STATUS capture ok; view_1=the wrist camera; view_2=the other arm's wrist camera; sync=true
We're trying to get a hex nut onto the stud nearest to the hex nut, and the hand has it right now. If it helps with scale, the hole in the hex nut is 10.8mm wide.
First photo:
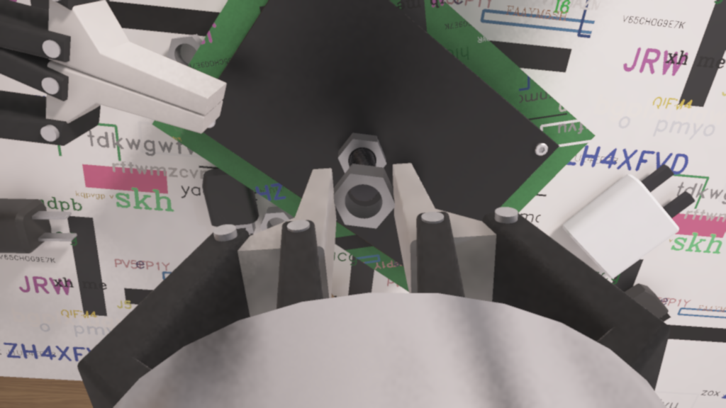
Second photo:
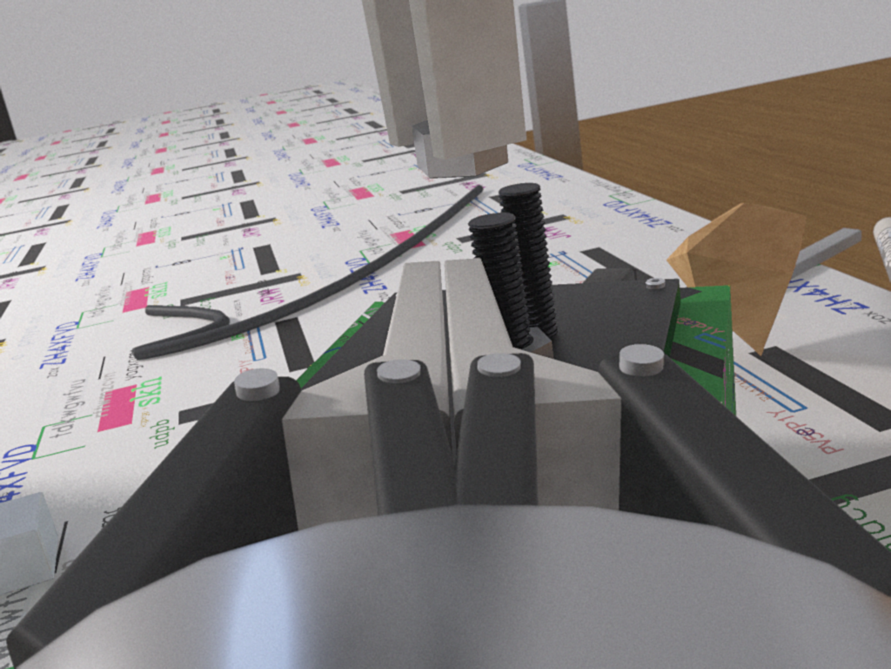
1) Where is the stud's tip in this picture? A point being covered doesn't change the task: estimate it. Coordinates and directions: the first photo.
[364, 188]
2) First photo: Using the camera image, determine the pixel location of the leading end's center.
[365, 190]
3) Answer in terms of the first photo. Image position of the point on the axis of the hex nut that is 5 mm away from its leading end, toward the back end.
[364, 196]
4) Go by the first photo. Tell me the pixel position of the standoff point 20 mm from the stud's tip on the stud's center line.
[365, 215]
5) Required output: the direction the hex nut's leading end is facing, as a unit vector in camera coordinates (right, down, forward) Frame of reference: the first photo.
[0.06, -0.42, 0.91]
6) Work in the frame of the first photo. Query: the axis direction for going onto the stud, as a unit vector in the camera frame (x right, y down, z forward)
[-0.02, -0.42, 0.91]
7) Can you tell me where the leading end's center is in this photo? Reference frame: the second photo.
[462, 165]
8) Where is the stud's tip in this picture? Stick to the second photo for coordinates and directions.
[491, 218]
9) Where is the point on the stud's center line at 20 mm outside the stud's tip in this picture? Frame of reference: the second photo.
[477, 119]
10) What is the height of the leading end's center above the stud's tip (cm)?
1.18
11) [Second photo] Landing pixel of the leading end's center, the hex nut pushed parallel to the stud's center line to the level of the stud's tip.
[471, 223]
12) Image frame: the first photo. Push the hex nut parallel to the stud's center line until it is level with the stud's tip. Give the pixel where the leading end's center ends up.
[364, 175]
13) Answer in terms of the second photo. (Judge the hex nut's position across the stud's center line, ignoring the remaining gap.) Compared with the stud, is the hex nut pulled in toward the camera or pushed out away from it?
Pulled in
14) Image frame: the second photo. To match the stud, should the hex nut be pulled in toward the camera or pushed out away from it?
Pushed out
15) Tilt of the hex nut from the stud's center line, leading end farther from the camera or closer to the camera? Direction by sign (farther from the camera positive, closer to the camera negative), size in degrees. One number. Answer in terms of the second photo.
4
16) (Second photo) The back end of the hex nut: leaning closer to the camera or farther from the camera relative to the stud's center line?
closer
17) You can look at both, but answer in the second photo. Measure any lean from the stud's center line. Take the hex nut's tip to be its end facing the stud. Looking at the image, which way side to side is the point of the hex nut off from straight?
Left
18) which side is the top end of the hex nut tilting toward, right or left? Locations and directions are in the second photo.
right
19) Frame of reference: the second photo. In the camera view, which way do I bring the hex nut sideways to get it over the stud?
To the right
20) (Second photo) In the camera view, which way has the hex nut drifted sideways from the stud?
To the left
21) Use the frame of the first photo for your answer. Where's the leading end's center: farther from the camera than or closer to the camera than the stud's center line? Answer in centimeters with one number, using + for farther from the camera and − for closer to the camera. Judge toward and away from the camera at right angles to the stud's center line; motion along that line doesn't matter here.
-0.44
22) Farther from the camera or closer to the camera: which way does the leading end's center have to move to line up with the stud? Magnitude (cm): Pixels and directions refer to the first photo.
0.44 cm farther
